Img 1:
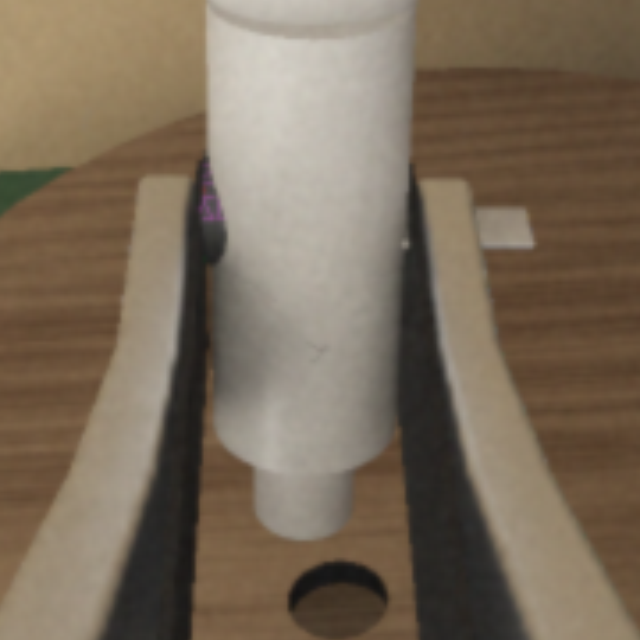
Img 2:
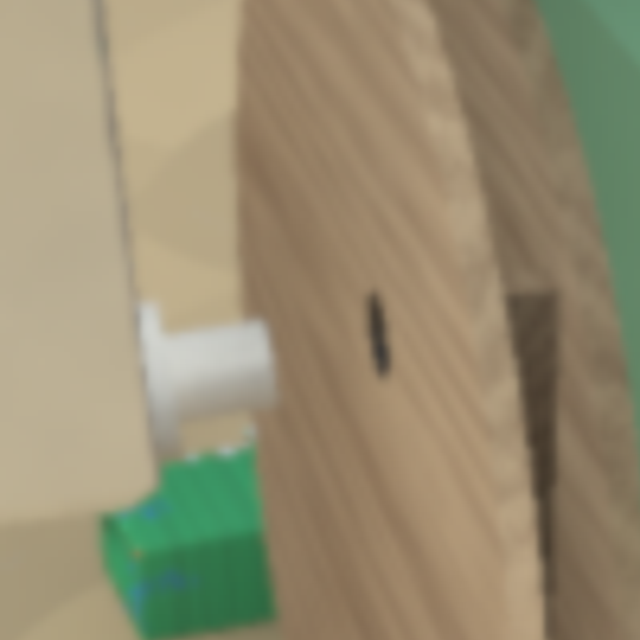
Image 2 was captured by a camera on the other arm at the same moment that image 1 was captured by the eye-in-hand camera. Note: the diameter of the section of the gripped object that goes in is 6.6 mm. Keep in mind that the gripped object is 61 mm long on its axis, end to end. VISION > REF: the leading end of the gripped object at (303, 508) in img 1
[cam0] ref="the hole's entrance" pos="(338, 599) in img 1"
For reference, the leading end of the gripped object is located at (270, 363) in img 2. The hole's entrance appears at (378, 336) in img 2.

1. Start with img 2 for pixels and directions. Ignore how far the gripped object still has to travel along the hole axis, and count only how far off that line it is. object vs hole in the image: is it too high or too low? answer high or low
low
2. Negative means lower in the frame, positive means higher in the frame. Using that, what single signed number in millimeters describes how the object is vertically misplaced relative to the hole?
-1.1 mm
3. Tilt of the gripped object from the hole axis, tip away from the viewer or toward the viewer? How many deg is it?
7 degrees toward
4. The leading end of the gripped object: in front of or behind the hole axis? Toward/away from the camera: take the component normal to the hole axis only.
In front
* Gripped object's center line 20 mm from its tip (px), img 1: (307, 252)
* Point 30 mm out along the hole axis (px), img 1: (307, 258)
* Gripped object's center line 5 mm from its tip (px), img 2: (204, 375)
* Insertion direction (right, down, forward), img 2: [0.96, -0.14, 0.26]
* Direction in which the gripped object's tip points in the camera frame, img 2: [0.98, -0.18, 0.13]
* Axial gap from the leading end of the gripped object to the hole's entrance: 8.7 mm
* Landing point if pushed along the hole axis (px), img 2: (383, 351)
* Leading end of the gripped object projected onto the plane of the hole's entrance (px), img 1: (312, 596)
